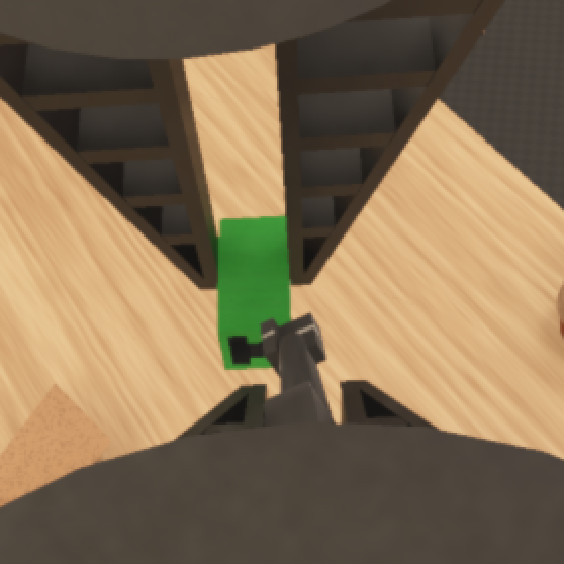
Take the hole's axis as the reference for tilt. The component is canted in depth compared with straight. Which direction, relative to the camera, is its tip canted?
Away from the camera
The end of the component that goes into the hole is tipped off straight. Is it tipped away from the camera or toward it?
away
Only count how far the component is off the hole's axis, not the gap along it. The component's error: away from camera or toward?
Toward the camera.
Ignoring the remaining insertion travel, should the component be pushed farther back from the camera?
Yes.
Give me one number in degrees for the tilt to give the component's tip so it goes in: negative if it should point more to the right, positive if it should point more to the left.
-4°
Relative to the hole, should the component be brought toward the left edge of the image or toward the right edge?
It should be brought toward the left edge.
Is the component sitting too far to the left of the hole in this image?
No
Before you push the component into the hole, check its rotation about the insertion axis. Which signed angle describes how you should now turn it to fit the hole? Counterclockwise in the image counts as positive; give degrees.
-23°
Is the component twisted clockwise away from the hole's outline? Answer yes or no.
No
